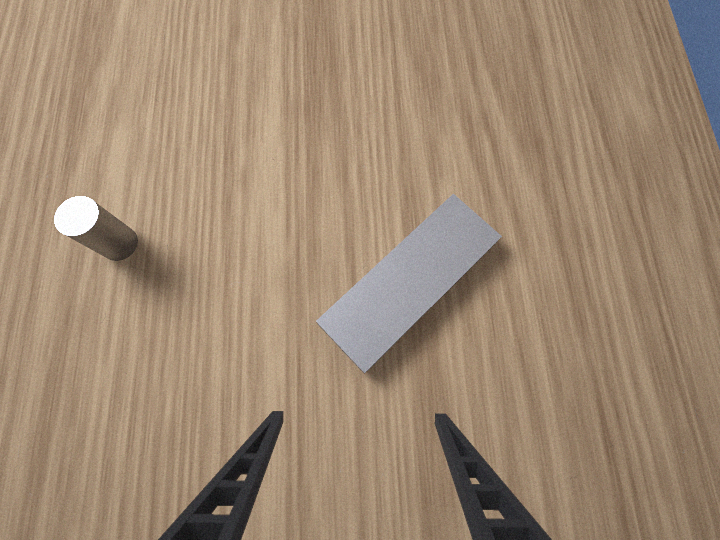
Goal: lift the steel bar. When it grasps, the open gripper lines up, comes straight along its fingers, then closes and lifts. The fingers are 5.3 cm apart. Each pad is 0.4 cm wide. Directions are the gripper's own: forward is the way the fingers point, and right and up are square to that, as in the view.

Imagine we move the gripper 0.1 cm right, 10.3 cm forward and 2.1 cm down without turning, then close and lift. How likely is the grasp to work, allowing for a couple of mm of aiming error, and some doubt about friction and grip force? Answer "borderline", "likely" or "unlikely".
unlikely
